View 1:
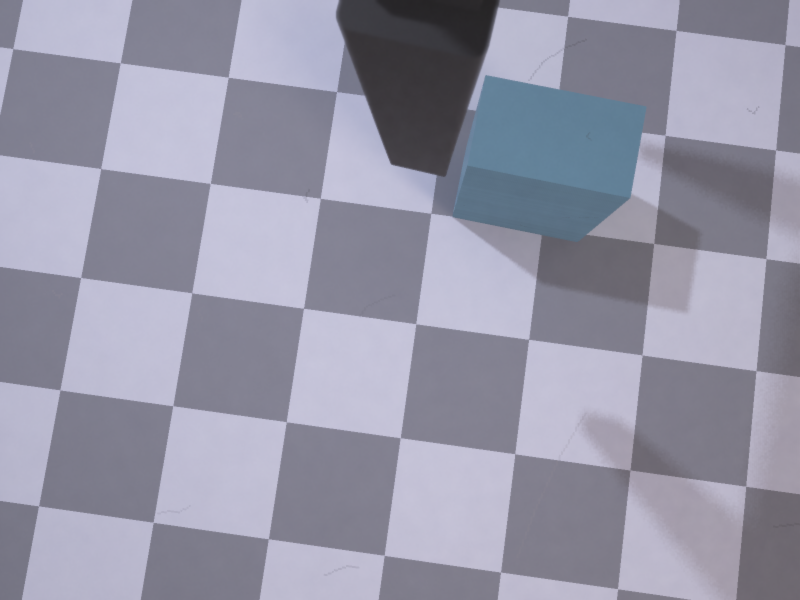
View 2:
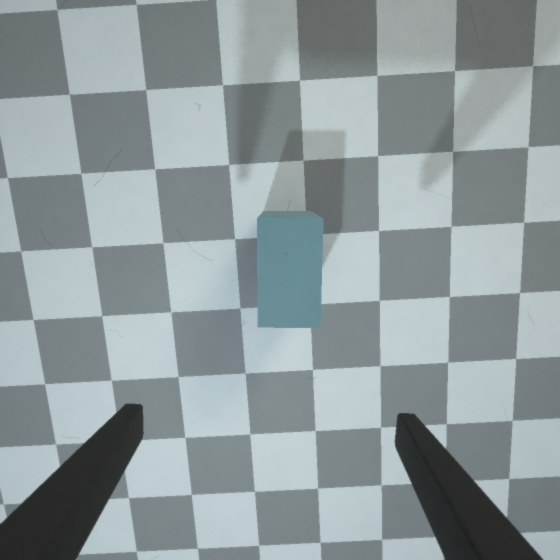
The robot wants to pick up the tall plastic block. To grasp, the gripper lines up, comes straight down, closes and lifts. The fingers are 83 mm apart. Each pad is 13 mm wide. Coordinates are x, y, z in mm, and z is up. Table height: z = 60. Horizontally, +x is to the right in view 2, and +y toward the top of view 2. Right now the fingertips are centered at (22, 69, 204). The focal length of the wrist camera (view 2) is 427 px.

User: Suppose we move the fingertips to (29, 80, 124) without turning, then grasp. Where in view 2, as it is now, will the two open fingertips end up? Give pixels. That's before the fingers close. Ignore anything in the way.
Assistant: (204, 317) and (368, 323)

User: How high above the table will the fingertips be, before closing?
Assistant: 64 mm

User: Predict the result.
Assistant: It's held firmly, and lifts cleanly.

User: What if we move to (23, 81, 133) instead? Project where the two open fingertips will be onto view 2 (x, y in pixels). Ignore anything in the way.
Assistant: (188, 321) and (359, 327)

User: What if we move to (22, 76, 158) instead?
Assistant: (174, 348) and (367, 355)

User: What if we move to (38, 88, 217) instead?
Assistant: (180, 384) and (465, 394)

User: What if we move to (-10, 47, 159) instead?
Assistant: (106, 412) and (294, 419)

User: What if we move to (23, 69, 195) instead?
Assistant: (153, 406) and (390, 415)

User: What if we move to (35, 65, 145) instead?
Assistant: (211, 362) and (390, 369)

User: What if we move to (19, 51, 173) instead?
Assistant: (161, 421) and (365, 428)
